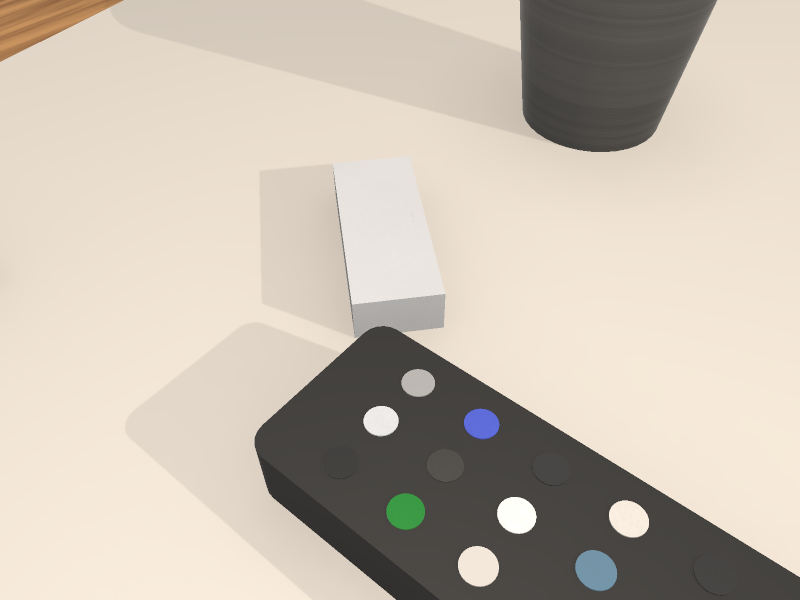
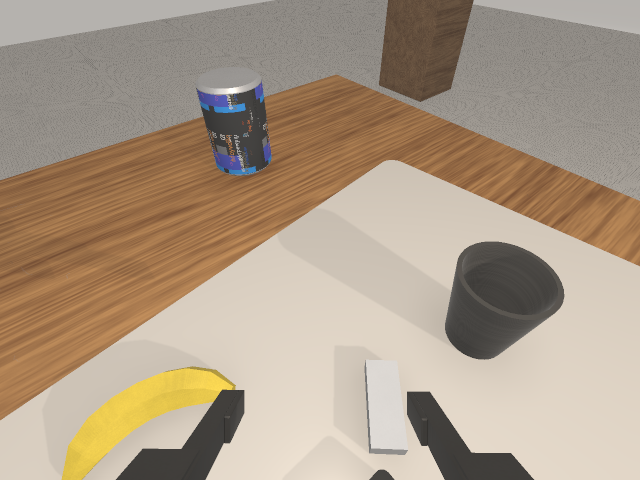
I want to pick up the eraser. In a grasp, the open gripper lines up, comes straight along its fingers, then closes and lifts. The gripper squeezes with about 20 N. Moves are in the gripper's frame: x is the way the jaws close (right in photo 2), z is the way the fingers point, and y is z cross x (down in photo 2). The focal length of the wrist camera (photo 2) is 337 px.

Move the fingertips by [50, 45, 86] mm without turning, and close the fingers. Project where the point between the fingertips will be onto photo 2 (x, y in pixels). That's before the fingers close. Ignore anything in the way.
[399, 406]

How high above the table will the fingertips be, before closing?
6 mm

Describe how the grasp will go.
It's held firmly, and lifts cleanly.
